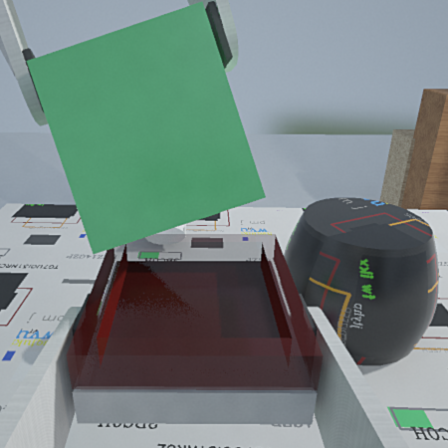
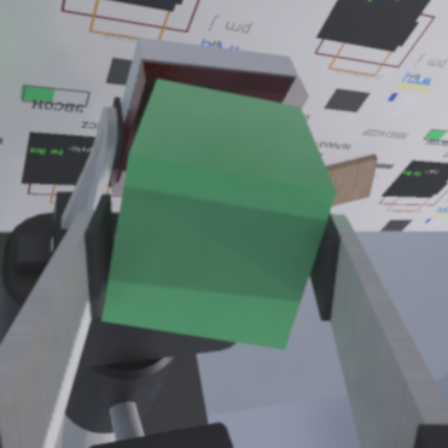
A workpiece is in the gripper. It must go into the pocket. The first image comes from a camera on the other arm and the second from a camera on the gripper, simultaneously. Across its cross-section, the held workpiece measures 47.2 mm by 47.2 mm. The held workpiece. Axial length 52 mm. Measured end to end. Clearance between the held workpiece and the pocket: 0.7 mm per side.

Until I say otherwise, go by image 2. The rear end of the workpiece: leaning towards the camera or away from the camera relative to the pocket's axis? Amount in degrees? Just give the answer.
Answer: 26° towards
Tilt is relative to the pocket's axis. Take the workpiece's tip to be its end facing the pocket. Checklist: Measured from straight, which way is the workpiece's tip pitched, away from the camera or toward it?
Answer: The tip is pitched 26° away from the camera.
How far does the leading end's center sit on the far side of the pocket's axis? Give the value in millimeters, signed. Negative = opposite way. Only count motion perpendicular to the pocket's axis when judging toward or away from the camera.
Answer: -13
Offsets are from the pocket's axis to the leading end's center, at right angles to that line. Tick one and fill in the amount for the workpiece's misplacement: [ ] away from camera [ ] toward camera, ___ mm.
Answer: Toward camera, 13 mm
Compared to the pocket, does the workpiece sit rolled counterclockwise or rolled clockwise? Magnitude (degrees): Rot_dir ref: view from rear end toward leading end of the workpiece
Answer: 4° counterclockwise
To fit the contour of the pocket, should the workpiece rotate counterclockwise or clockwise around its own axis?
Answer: clockwise
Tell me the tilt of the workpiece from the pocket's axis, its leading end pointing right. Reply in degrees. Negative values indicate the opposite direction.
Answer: 7
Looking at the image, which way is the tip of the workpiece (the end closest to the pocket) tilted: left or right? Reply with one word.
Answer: right
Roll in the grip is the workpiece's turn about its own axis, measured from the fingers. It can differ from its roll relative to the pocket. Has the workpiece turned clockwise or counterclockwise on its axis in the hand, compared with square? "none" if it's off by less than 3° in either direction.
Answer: clockwise
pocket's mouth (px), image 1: (194, 281)
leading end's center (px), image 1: (181, 218)
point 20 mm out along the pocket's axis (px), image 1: (193, 222)
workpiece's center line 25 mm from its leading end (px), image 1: (156, 142)
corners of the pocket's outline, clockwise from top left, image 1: (126, 241), (261, 241), (292, 338), (96, 337)
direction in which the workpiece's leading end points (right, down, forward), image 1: [0.31, 0.95, 0.04]
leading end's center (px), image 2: (215, 157)
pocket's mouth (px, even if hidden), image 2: (206, 147)
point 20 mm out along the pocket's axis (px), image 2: (217, 191)
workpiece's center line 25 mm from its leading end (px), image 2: (214, 197)
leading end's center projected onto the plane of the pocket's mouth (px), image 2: (206, 124)
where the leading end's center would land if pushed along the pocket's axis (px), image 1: (181, 259)
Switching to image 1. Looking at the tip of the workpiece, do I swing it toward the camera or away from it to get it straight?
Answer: Away
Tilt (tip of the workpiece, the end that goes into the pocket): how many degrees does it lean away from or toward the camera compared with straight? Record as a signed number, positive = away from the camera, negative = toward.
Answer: -21°
